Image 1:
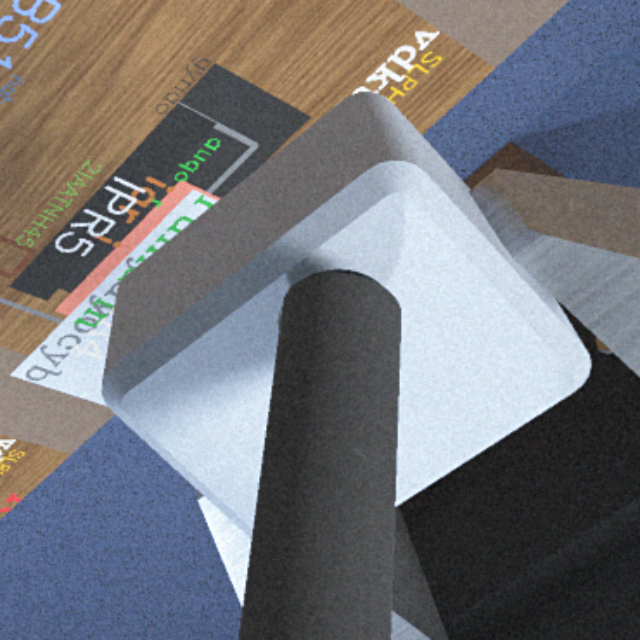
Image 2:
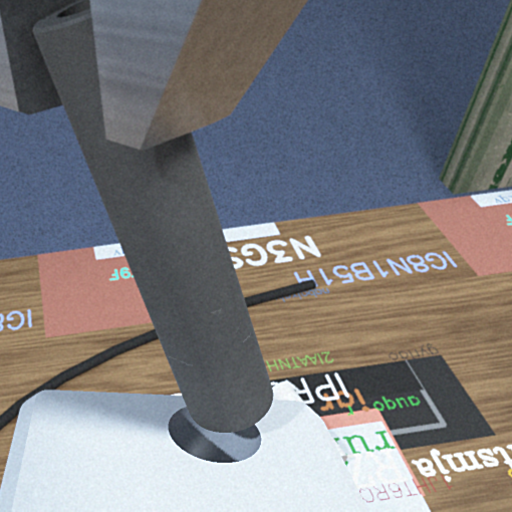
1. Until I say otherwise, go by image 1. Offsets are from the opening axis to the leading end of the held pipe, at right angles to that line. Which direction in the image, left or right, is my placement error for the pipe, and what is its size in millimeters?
Right, 0.6 mm
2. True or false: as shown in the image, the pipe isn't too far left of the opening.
True
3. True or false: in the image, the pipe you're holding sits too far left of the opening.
False
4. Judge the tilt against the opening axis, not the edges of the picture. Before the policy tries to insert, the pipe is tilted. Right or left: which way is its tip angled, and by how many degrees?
Right, 13 degrees
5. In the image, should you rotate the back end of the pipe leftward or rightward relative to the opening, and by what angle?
Rightward, 13°
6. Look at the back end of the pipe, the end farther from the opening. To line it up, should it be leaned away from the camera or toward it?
Toward it
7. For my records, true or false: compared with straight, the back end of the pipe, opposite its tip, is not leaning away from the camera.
False
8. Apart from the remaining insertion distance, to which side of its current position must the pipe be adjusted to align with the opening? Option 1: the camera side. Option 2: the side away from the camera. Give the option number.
2
